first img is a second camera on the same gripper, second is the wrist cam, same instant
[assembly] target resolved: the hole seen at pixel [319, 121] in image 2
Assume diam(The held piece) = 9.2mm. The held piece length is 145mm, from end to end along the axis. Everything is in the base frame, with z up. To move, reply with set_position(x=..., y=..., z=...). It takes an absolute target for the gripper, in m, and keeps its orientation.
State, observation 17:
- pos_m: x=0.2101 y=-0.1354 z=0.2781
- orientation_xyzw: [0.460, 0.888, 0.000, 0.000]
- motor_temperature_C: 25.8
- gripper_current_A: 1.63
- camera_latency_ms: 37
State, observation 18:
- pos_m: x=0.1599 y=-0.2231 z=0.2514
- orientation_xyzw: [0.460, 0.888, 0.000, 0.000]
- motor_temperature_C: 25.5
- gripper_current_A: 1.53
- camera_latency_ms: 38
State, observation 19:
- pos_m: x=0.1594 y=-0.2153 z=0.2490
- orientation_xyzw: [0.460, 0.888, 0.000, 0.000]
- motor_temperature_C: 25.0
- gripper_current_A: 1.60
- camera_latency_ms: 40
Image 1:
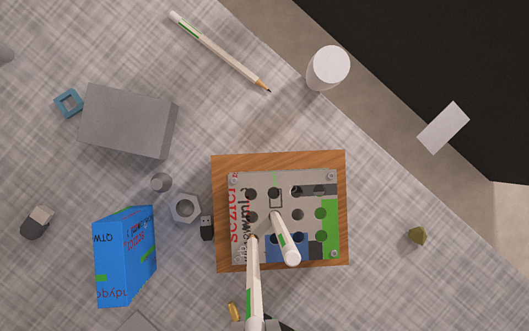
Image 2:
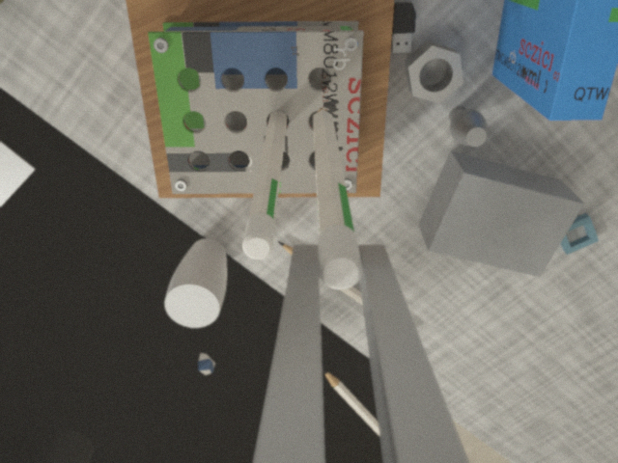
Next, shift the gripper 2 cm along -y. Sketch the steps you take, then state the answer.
Now at x=0.1594 y=-0.2153 z=0.2490
Move by x=0.0000 y=-0.0200 z=0.0000
x: 0.1594 + 0.0000 = 0.1594
y: -0.2153 - 0.0200 = -0.2353
z: 0.2490 + 0.0000 = 0.2490
=> set_position(x=0.1594, y=-0.2353, z=0.2490)
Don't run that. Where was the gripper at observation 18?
x=0.1599 y=-0.2231 z=0.2514
